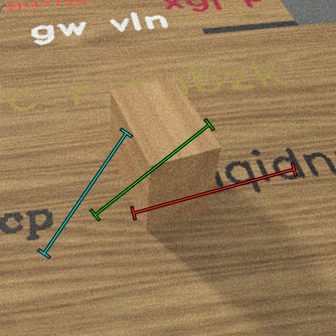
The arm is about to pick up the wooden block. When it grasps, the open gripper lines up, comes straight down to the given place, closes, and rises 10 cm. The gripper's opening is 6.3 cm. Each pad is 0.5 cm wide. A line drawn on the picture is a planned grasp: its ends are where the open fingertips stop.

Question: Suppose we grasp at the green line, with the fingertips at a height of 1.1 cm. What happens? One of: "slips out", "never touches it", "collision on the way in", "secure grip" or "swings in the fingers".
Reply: secure grip
